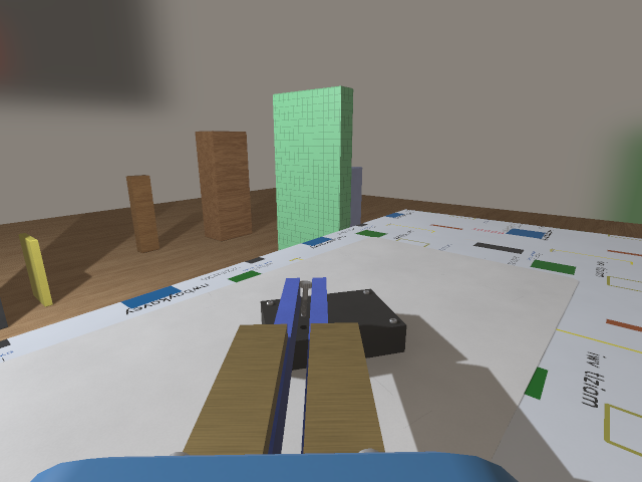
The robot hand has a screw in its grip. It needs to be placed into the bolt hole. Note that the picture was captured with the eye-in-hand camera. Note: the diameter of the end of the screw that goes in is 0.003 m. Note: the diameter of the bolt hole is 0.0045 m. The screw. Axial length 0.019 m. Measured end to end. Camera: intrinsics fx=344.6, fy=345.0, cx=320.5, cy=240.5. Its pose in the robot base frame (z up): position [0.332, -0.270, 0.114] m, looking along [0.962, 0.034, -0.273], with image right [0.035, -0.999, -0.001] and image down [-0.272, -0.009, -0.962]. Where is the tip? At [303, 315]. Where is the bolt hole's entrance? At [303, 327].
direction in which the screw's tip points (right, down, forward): [-0.08, 0.99, 0.11]
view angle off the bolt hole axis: 60.2 degrees
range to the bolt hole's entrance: 19.6 cm
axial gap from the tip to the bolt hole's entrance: 6.7 mm
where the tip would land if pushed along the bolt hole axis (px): [303, 326]
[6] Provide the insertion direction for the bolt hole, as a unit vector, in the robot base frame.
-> [0.00, 0.00, -1.00]
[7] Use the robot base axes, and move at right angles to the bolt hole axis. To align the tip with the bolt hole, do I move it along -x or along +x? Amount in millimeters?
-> 0.5 mm -x
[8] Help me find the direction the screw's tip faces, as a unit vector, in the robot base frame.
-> [-0.16, 0.07, -0.98]
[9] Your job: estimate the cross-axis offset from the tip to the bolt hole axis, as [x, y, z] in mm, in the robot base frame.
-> [-0.5, -0.1, 0.0]
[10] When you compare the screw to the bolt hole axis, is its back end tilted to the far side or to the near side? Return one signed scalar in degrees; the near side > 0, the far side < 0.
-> -9.1
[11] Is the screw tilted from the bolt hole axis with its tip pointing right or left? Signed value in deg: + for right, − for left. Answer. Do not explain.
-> -5.0
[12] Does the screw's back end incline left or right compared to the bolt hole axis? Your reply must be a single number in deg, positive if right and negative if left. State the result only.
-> 5.0
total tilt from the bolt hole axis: 10.4 degrees
